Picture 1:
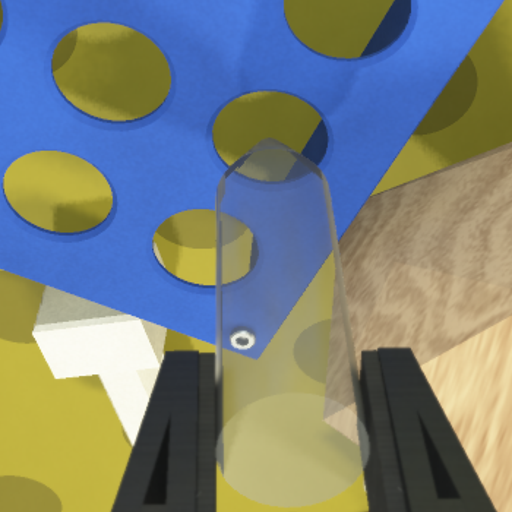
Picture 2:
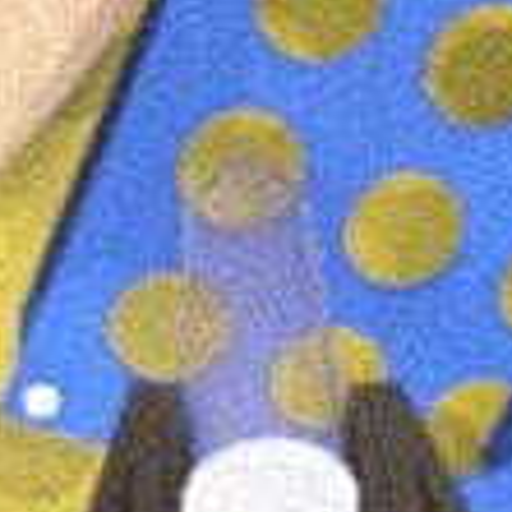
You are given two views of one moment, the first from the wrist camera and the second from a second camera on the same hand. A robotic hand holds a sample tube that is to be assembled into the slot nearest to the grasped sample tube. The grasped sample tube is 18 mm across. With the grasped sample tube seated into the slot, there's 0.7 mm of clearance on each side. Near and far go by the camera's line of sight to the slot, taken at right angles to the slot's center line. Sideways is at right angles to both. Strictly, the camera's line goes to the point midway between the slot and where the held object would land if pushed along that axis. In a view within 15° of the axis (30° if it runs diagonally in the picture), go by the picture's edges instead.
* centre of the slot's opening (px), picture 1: (269, 142)
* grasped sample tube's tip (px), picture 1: (269, 149)
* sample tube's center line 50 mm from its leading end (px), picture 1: (283, 330)
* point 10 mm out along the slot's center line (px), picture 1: (265, 179)
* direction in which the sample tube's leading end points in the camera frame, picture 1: [-0.04, -0.55, 0.83]
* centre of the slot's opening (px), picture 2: (243, 172)
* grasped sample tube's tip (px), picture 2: (244, 166)
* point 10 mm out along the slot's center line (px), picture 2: (252, 195)
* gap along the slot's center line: 1 mm
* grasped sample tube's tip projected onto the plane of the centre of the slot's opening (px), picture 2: (243, 164)
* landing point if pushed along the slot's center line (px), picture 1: (269, 147)
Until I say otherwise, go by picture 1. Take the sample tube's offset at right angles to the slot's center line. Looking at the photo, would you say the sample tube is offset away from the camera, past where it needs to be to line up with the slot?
Yes
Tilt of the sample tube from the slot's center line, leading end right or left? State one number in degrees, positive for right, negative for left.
-5
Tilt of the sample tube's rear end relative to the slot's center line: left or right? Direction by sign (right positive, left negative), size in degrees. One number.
5
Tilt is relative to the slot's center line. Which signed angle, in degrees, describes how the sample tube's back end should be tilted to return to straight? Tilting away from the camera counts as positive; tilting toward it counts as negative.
+9°
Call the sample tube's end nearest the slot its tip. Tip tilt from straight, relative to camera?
9° away from the camera.
